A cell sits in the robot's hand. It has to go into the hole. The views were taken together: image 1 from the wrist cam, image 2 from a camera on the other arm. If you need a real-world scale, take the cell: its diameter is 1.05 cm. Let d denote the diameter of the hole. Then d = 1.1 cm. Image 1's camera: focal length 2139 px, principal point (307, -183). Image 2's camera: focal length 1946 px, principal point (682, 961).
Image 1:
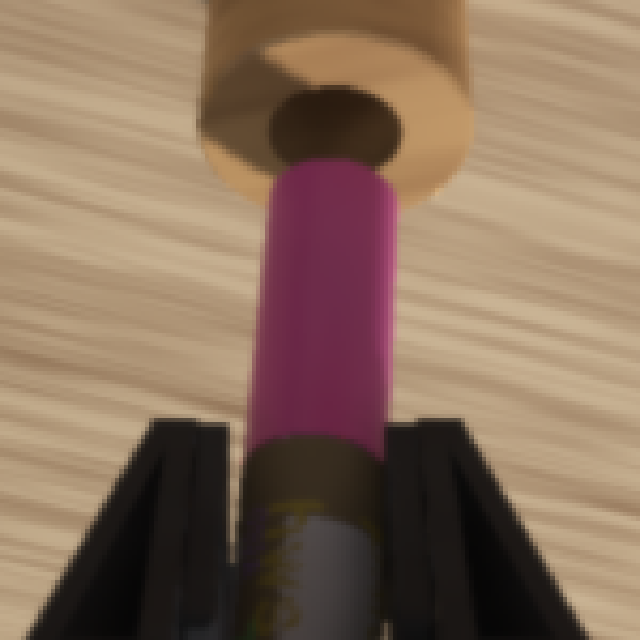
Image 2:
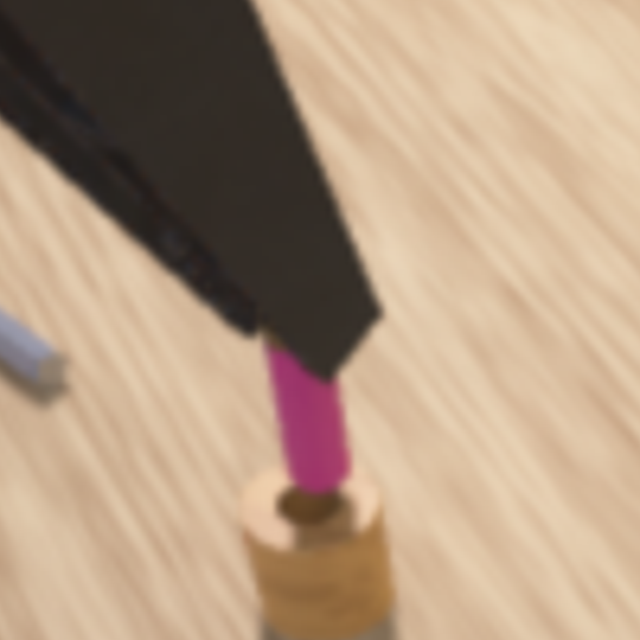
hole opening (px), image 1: (334, 133)
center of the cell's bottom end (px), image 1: (333, 200)
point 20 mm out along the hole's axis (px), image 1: (330, 331)
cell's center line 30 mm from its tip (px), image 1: (311, 527)
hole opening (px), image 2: (309, 502)
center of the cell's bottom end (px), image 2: (319, 470)
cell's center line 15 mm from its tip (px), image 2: (306, 393)
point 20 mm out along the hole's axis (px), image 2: (288, 398)
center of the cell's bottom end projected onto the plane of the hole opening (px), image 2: (324, 492)
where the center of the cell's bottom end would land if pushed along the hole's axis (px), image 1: (334, 159)

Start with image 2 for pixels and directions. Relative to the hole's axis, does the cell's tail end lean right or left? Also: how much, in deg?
right, 1 degree

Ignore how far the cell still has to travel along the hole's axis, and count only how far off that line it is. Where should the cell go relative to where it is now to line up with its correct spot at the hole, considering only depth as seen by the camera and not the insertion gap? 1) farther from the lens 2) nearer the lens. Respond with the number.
2

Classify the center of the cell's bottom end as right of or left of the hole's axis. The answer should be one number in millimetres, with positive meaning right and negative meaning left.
2.6

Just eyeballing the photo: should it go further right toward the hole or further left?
It should go further left.

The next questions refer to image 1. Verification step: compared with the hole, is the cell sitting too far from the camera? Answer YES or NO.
YES

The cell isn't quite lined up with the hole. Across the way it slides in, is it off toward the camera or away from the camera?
away
